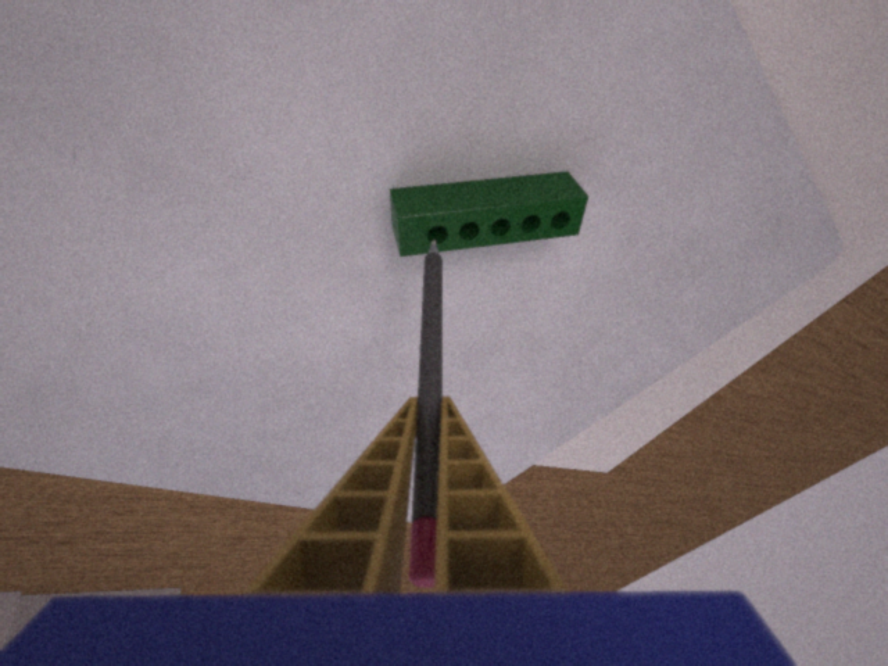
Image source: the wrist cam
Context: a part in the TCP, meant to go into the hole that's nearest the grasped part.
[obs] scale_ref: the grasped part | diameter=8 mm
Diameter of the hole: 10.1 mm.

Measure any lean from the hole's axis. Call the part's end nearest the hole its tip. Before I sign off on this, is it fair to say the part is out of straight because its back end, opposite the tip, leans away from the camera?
No
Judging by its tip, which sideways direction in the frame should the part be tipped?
Left
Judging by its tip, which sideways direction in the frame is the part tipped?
Right
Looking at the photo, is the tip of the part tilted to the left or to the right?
To the right.
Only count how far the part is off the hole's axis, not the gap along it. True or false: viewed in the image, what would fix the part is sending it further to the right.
True
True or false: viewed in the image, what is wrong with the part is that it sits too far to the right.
False
